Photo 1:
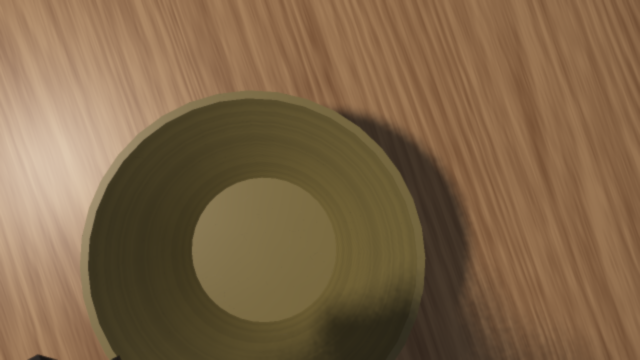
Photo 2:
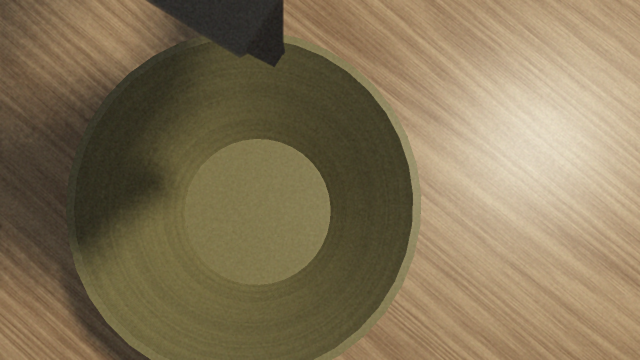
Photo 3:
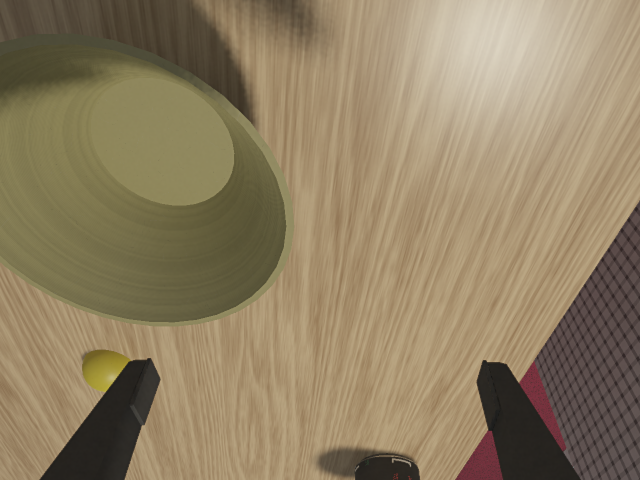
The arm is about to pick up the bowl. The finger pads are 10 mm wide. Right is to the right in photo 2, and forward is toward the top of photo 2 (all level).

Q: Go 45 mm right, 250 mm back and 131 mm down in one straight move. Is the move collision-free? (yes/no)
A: yes
